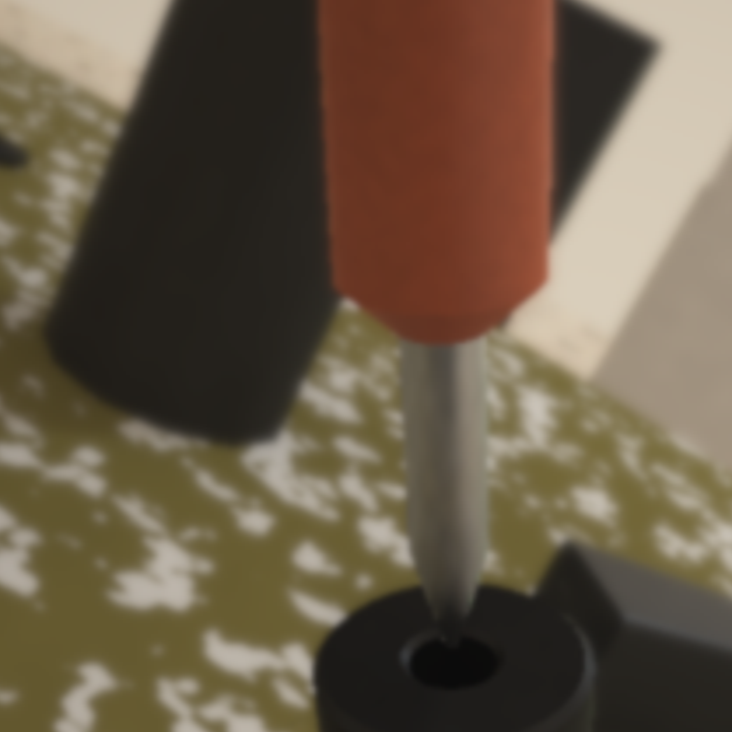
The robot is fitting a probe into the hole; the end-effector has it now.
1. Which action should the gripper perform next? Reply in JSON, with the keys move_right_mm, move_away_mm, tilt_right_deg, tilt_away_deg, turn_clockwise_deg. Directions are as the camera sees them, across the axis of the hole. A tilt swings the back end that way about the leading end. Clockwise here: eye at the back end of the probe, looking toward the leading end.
{"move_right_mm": 0.0, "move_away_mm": 0.0, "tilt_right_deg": 0, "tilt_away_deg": 0, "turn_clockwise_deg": 0}

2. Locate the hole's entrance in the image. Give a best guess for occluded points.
(452, 656)

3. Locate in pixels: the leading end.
(451, 645)

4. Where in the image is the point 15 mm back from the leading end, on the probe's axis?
(442, 313)

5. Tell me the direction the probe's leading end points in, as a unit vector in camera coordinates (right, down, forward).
[0.00, 0.82, 0.58]

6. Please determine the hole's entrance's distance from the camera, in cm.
5.6 cm

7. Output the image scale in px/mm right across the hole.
23.6

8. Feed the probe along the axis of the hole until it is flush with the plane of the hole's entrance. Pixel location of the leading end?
(452, 656)
